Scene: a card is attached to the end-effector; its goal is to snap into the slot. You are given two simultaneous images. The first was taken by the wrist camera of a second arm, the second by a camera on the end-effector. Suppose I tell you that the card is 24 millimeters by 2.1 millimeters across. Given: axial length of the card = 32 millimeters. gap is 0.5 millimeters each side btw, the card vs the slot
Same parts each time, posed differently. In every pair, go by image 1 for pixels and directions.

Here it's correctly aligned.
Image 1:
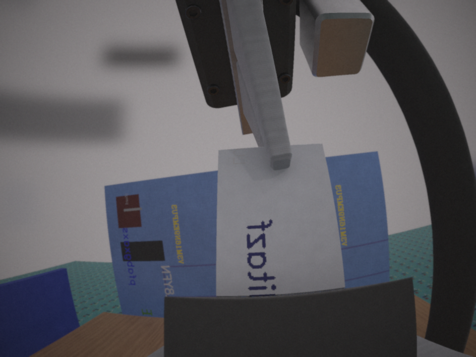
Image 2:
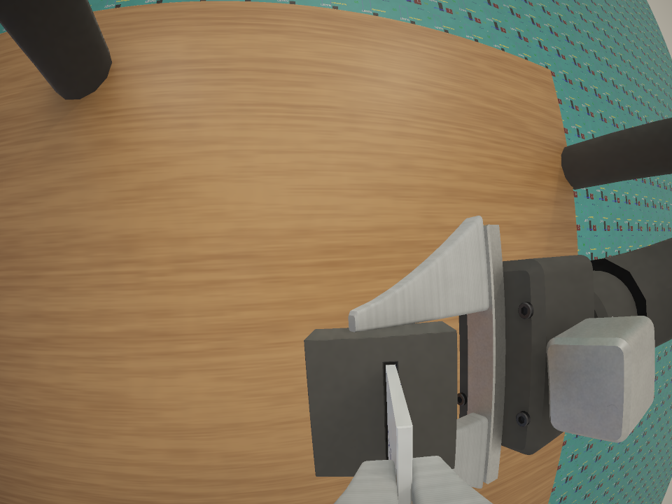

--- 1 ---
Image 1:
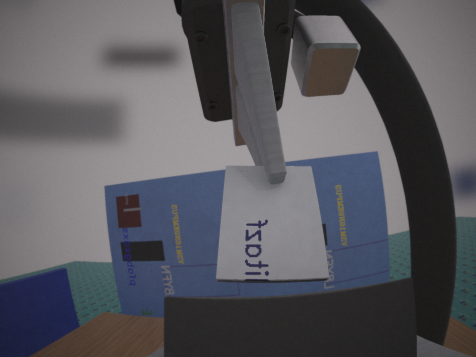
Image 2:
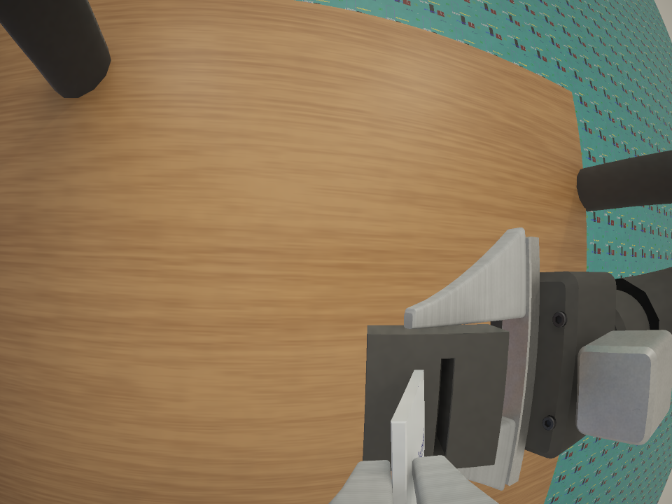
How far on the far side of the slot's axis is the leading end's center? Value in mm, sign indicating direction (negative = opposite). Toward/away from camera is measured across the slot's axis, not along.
6.0
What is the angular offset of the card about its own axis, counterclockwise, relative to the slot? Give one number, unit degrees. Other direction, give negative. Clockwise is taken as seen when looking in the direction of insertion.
4.3
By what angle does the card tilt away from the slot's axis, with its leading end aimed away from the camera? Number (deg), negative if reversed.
-12.8
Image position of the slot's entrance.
(281, 295)
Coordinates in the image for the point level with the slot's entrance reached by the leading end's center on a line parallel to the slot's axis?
(273, 296)
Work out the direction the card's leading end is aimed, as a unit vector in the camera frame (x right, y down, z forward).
[-0.04, 0.77, -0.64]

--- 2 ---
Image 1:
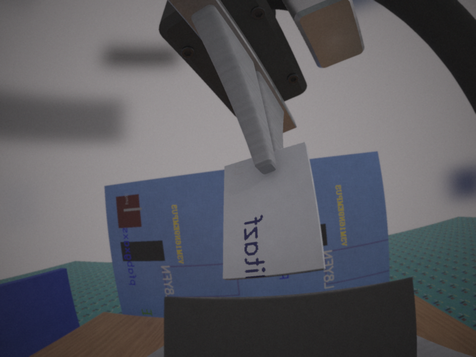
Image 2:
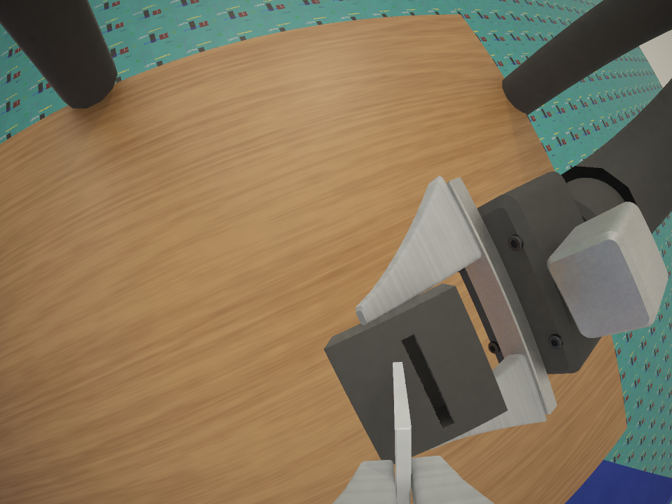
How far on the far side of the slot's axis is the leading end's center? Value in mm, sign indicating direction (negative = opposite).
8.7
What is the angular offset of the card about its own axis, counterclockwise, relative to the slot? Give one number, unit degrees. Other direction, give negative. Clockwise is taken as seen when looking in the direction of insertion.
-22.3
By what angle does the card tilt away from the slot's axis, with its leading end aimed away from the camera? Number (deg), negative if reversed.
-2.4
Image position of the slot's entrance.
(281, 295)
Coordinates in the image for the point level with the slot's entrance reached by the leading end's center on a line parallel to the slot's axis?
(272, 296)
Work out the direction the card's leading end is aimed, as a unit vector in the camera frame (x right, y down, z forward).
[0.01, 0.87, -0.49]

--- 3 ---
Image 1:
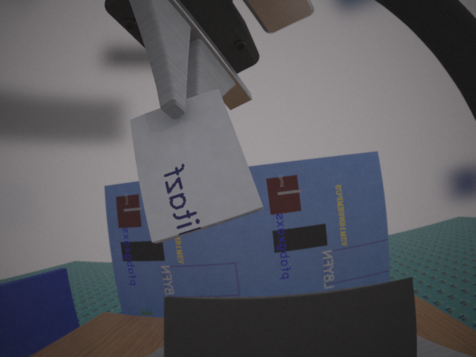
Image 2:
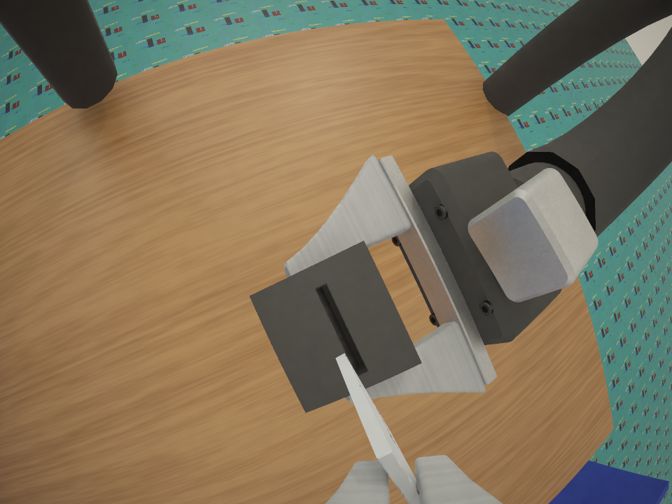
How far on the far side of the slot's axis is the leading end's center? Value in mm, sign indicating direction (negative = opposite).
1.1
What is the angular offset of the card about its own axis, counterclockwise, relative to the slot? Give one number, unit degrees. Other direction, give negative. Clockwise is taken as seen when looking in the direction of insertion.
2.1
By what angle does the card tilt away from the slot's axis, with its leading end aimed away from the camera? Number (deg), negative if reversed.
7.3
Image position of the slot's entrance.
(281, 295)
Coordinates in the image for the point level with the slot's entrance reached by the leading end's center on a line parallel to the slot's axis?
(206, 297)
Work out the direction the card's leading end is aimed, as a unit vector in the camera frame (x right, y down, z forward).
[0.31, 0.89, -0.33]

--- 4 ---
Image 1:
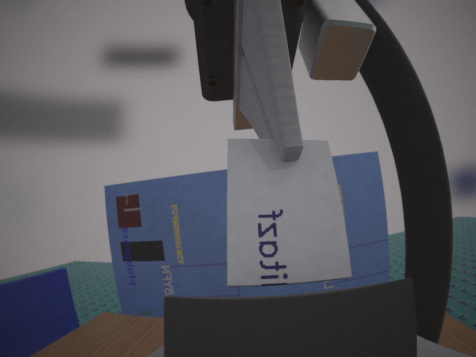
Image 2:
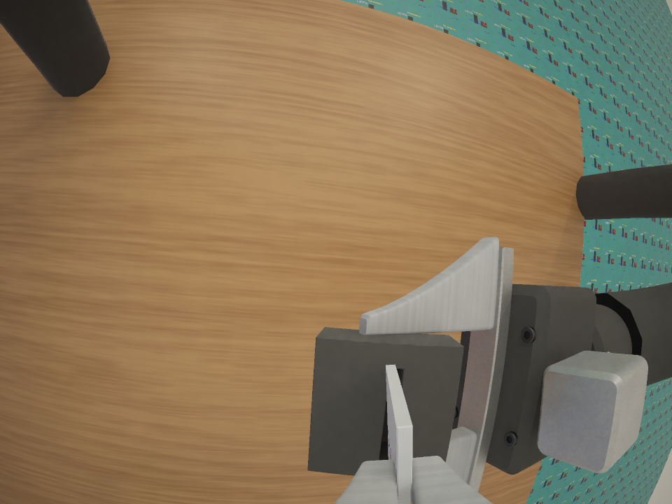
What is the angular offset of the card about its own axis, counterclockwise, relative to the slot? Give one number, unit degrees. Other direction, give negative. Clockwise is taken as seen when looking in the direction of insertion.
7.6
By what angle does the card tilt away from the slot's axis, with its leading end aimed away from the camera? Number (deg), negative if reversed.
-0.1
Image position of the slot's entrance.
(281, 295)
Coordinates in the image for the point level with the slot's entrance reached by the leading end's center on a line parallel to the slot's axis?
(292, 295)
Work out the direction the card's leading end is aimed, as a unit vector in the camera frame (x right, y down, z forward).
[0.01, 0.89, -0.46]

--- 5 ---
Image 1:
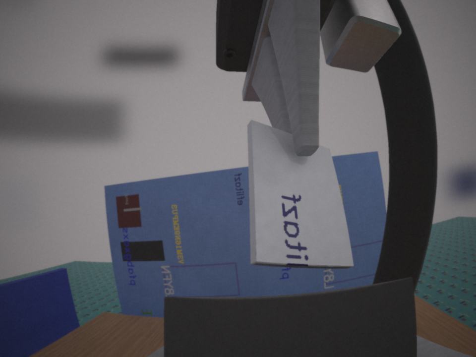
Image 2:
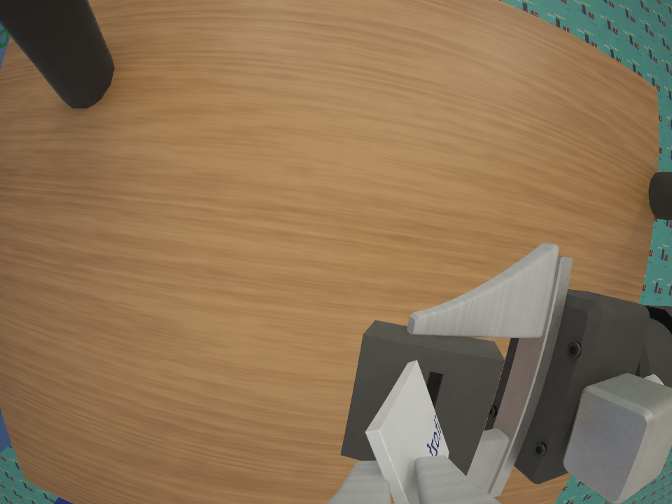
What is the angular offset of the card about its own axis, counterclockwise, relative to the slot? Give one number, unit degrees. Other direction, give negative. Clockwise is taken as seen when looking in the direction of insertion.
31.1
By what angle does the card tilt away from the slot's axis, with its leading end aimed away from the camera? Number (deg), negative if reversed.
-5.1
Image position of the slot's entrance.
(281, 295)
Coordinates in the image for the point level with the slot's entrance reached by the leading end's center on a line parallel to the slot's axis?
(311, 293)
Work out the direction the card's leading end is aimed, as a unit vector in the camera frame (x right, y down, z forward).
[0.00, 0.85, -0.53]
